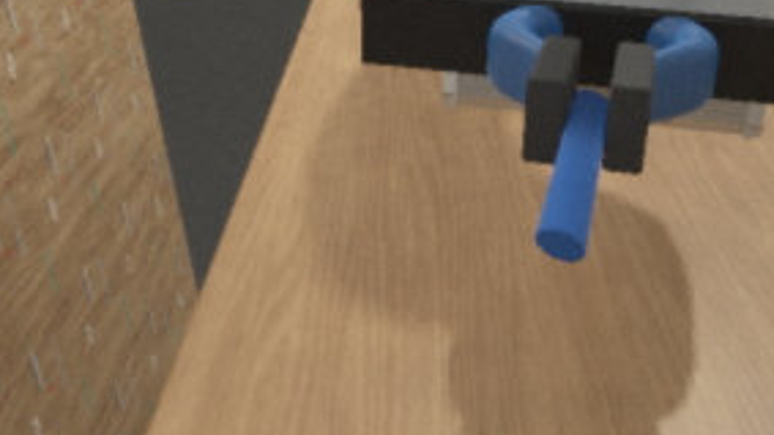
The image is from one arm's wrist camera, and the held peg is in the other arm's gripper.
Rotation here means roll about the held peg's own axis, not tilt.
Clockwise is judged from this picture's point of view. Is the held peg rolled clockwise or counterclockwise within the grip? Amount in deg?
19° clockwise
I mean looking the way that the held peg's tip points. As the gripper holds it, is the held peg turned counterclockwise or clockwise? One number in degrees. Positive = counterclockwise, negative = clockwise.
19
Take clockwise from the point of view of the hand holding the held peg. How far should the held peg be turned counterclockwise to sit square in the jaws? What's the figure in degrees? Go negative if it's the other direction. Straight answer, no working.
-19
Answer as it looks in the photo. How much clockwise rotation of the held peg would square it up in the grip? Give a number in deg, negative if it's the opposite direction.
-19
